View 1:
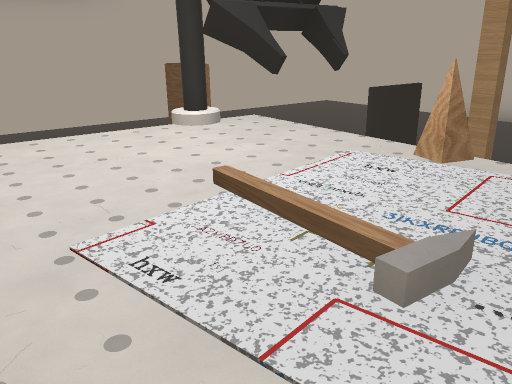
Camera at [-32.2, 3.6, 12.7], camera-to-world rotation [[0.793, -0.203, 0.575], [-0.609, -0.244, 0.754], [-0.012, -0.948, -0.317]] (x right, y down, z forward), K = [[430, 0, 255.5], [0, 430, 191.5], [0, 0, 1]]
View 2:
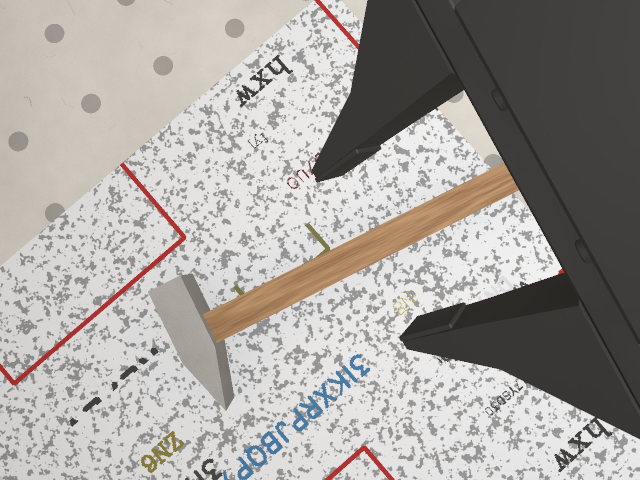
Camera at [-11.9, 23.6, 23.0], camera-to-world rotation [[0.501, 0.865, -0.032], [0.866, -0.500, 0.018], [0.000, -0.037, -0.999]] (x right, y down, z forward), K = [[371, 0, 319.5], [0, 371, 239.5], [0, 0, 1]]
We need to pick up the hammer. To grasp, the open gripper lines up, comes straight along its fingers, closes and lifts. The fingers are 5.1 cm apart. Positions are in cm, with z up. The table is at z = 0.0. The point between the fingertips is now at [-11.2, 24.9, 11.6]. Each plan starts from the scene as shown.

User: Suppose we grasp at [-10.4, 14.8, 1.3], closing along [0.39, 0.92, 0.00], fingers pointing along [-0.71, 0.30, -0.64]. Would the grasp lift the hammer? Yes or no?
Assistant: Yes

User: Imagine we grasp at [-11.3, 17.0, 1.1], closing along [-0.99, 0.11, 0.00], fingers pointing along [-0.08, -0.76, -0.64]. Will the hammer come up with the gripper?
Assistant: Yes.

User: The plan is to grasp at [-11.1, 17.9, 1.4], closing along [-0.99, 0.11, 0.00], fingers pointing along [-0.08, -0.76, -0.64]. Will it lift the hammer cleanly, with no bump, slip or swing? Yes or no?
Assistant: Yes

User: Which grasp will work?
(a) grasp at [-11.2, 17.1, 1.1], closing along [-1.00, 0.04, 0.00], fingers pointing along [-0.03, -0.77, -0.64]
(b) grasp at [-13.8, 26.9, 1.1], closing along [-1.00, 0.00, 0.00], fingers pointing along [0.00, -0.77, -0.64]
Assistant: (a)

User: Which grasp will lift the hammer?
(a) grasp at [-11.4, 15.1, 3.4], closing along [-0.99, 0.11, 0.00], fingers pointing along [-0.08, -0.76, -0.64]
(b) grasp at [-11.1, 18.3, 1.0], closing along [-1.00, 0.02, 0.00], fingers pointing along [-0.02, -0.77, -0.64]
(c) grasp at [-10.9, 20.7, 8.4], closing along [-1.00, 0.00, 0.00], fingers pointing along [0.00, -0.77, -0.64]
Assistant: (b)

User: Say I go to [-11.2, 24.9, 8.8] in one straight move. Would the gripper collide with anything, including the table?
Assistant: No.
